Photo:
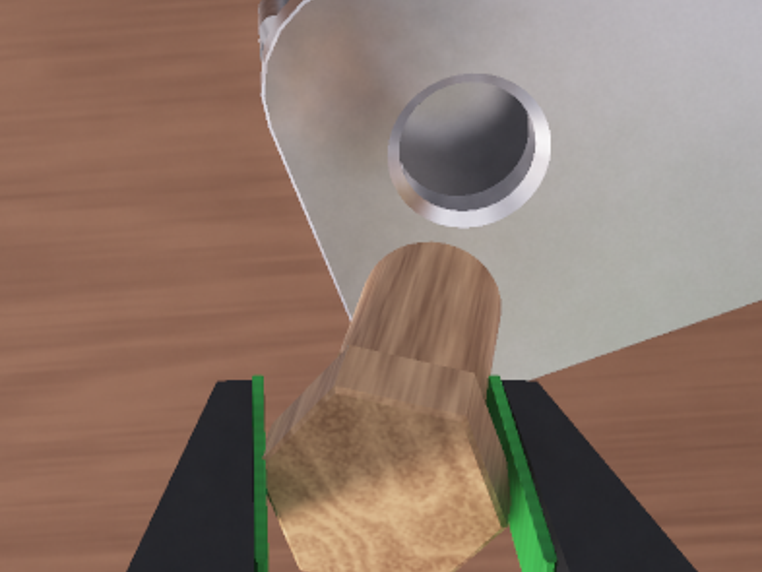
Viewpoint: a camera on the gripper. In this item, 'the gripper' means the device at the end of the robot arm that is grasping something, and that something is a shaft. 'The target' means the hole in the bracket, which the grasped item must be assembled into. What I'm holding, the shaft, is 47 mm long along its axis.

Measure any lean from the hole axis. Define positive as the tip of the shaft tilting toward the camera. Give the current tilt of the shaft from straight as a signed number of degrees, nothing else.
-5
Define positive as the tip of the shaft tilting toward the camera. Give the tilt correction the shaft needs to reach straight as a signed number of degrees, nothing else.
5
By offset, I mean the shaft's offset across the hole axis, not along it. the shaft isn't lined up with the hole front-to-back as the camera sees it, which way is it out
back, away from the camera
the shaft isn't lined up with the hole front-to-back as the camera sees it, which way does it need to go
forward, toward the camera
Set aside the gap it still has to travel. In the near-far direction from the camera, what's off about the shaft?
It's too far from the camera.
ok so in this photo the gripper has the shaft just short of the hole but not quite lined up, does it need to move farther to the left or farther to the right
farther to the right
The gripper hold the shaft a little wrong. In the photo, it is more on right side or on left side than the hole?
Left side
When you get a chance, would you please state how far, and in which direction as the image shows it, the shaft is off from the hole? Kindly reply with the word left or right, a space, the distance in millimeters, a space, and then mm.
left 10.4 mm
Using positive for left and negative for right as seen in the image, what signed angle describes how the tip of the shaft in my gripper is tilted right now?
-12°
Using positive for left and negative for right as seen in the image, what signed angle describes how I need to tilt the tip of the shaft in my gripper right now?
12°
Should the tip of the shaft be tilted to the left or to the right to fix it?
The tip should be tilted to the left.
